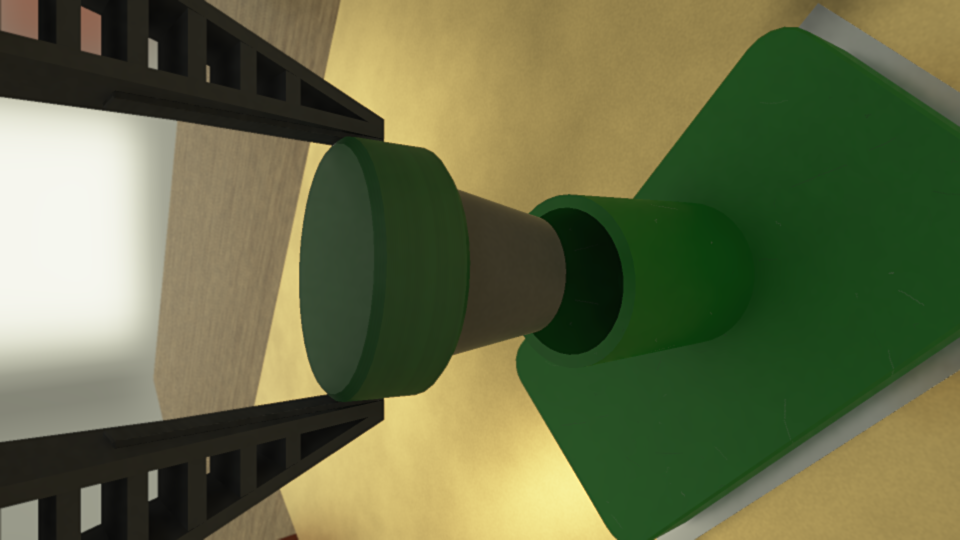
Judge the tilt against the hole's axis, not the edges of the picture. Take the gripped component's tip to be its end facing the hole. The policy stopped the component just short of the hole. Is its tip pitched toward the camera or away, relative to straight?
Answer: Its tip is pitched toward the camera.
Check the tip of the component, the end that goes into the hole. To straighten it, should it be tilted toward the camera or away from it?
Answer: Away from it
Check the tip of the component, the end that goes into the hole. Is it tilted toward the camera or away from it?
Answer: Toward the camera
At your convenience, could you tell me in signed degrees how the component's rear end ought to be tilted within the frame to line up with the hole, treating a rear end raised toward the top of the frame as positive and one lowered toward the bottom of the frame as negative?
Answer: -4°
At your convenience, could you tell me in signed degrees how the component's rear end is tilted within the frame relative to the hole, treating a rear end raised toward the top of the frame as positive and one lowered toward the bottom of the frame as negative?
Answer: +4°
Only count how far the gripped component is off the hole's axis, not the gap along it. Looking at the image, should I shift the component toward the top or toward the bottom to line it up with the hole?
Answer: Shift it toward the bottom of the image.
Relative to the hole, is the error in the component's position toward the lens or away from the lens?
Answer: Toward the lens
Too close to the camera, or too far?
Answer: Too close.
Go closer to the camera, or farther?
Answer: Farther.
